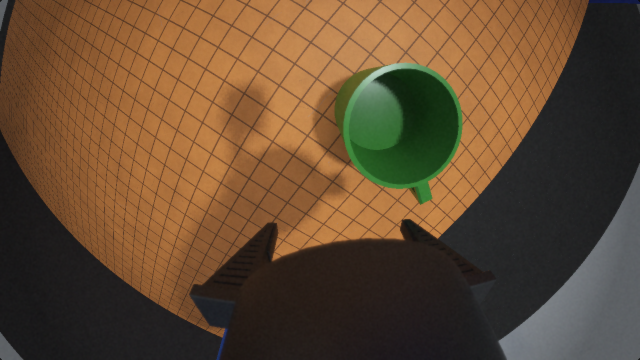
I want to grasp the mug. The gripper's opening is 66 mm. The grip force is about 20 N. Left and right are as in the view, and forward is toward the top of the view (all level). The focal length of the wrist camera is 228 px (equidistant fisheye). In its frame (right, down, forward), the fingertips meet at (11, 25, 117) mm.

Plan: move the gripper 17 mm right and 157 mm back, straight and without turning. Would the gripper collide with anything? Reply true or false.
false

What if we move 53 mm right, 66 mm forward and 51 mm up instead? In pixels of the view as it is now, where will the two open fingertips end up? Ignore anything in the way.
(459, 119) and (581, 140)

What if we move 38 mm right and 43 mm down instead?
(342, 191) and (430, 188)
